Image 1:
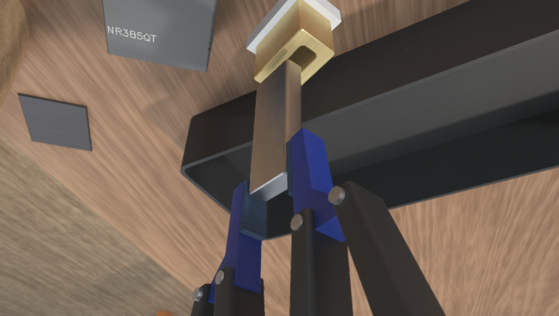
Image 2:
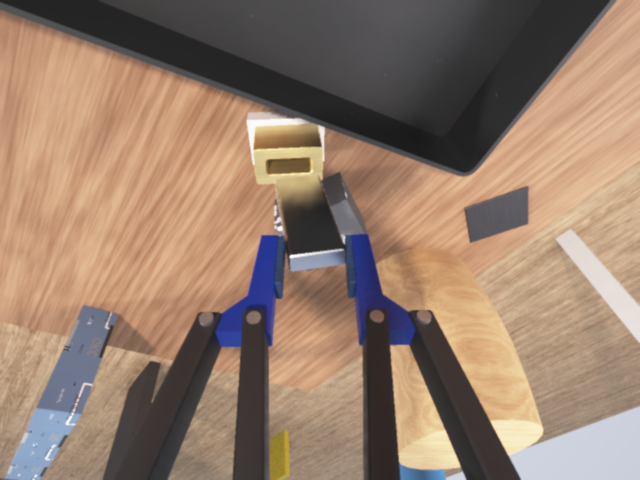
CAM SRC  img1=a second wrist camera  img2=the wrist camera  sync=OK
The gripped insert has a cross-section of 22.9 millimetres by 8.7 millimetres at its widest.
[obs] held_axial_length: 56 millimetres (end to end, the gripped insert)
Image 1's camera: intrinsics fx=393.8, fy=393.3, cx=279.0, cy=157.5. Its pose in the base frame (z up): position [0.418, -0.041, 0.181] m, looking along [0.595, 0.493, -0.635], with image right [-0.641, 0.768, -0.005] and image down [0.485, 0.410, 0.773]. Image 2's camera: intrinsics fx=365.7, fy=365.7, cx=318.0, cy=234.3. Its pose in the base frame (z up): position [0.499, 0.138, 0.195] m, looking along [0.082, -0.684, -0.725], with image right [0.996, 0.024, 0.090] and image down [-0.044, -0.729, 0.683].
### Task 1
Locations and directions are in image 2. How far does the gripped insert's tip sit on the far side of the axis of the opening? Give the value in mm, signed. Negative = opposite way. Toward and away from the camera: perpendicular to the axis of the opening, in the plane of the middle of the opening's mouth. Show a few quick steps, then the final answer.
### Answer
Image 2: tip at [297, 184], opening at [288, 166]
Image 1: tip at [278, 77], opening at [293, 67]
Let g be the gap along the axis, d the offset away from image 2's camera, and s the offset to the right in image 2
s ≈ 3.8 mm
In image 2 it looks 8.8 mm out along the axis: 0.54 g + 0.84 d - 0.02 s = 8.8
In image 1 it looks 4.2 mm out along the axis: 0.61 g - 0.52 d + 0.6 s = 4.2
Solving: g = 7.9 mm, d = 5.5 mm
Final answer: 5.5
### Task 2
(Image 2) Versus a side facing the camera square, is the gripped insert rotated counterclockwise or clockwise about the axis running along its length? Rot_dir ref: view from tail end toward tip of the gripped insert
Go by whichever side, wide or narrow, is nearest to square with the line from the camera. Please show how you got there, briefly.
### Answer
Across its tip, its midline runs from [276, 186] to [318, 181]
Square to the camera, that would run from [276, 189] to [318, 178]
So it's rolled about 10° clockwise
Final answer: clockwise
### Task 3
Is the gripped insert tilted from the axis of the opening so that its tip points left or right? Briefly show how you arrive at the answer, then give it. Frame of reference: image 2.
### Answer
Tip at [297, 184]
50 mm back along its center line: [315, 250]
If it were straight, that would be at [303, 255]
The difference has a component of 11.8 px right
At about 2.47 px/mm, that's 11.8 / 2.47 = 4.8 mm
Its tail end leans asin(4.8 / 50) = 6° that way, so its tip points left
Final answer: left
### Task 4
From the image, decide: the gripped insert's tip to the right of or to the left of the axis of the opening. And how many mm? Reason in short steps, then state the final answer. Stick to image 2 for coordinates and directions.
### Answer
Tip at [297, 184], opening at [288, 166]
Gap along the axis ≈ 7.8 mm
Pushed straight in, it lands at [296, 175]
Its miss has a component of 7.3 px right
Scale that way ≈ 1.94 px/mm
Offset = 7.3 / 1.94 = 3.8 mm
Final answer: 3.8 mm right
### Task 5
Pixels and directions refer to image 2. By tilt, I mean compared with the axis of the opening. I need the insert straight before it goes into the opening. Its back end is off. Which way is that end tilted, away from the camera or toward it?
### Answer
Toward the camera.
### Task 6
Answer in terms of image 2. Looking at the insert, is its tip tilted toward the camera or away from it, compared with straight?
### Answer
away
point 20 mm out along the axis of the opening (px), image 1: [294, 96]
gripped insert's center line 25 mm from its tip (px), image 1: [276, 121]
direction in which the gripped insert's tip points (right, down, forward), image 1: [0.03, -0.83, 0.55]
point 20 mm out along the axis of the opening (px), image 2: [290, 190]
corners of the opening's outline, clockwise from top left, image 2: [264, 159], [311, 157], [311, 173], [266, 175]
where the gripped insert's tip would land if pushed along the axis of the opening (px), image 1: [278, 66]
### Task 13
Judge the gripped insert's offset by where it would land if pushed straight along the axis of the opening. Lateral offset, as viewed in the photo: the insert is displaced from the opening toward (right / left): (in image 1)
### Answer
Left
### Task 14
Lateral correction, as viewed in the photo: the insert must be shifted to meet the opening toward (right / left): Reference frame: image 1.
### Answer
Right
